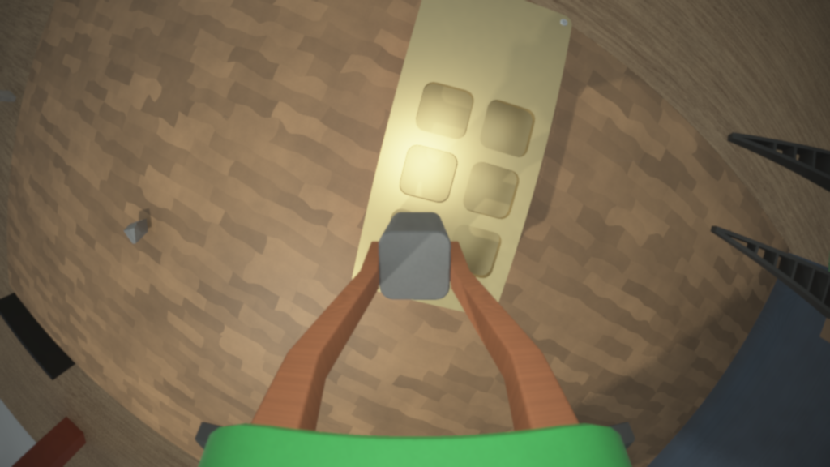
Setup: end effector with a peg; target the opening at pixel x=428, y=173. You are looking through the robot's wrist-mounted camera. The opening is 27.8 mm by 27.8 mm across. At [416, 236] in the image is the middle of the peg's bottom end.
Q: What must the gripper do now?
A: Swing the peg's back end 2° down in the image, pivoting on its tip. Twist it 14° clockwise, as seen from its back end. Shift the peg 6 mm right and 34 mm up in the image. Then guide it straight in.
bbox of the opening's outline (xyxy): [397, 142, 459, 205]
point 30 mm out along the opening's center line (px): [429, 176]
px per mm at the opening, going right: 1.9
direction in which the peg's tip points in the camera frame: [0.02, -0.18, 0.98]
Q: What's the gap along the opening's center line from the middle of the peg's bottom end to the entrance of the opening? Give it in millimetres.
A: Unclear from nearly end-on: roughly 0 to 12 mm. A look from the side would help.
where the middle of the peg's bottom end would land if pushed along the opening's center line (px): [416, 235]
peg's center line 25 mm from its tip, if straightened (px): [415, 248]
